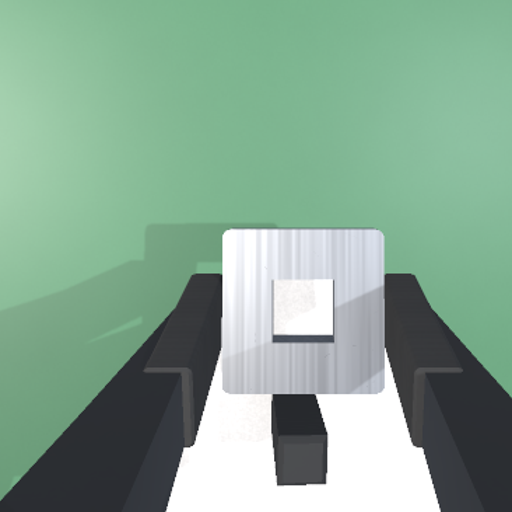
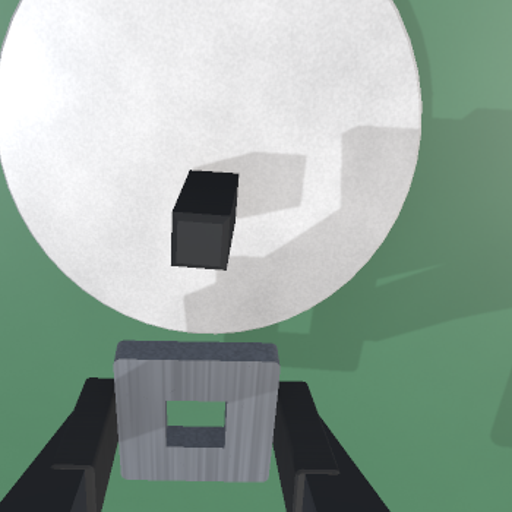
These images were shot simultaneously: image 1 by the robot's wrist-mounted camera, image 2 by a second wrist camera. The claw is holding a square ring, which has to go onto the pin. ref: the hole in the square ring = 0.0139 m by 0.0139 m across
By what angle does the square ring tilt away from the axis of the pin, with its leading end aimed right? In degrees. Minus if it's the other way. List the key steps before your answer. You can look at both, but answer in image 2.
Leading end at (196, 404)
10 mm back along its center line: (195, 431)
If it were straight, that would be at (191, 429)
The difference has a component of 4.9 px right
At about 4.4 px/mm, that's 4.9 / 4.4 = 1.1 mm
Its tail end leans asin(1.1 / 10) = 6° that way, so its leading end points left
Answer: -6
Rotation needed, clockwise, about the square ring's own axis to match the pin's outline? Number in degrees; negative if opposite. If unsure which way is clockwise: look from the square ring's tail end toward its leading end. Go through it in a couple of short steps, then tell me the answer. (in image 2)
Across its leading end, its midline runs from (120, 402) to (271, 405)
Matched to the pin, that would run from (120, 401) to (271, 406)
So it's rolled about 1° counterclockwise
Answer: 1
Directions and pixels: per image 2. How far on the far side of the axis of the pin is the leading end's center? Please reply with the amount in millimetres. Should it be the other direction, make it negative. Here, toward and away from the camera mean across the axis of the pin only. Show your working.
Image 2: leading end at (196, 404), pin at (199, 244)
Image 1: leading end at (303, 304), pin at (303, 463)
Let g be the gap along the axis, d the offset away from image 2's camera, and s the offset to the right in image 2
s ≈ 7.5 mm
In image 2 it looks 36.2 mm out along the axis: 0.38 g + 0.92 d - 0.06 s = 36.2
In image 1 it looks -32.5 mm out along the axis: 0.47 g - 0.82 d - 0.32 s = -32.5
Solving: g = 3.2 mm, d = 38.5 mm
Answer: 38.5
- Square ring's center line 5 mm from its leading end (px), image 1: (303, 308)
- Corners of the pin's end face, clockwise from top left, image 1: (284, 444), (323, 443), (322, 482), (283, 483)
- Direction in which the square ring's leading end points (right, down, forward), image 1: [0.00, 0.04, 1.00]
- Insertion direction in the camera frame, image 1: [-0.10, -0.02, 0.99]
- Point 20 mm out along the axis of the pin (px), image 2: (187, 283)
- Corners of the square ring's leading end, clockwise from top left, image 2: (116, 339), (278, 342), (265, 460), (124, 458)
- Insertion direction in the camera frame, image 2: [0.12, -0.54, 0.83]
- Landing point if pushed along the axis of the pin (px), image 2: (197, 397)
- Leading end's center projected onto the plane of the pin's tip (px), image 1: (302, 301)
